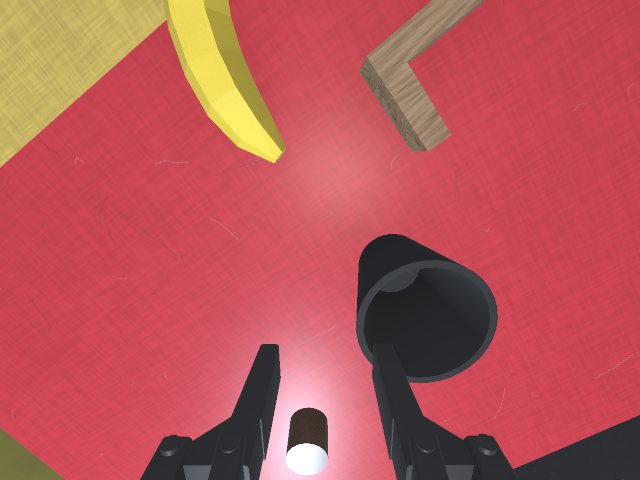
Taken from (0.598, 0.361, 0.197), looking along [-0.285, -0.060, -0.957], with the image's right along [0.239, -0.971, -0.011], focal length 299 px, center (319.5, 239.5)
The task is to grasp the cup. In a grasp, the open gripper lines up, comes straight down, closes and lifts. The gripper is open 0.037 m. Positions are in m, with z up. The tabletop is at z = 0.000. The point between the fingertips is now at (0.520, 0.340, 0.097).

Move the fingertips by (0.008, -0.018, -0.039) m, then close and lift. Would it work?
Yes
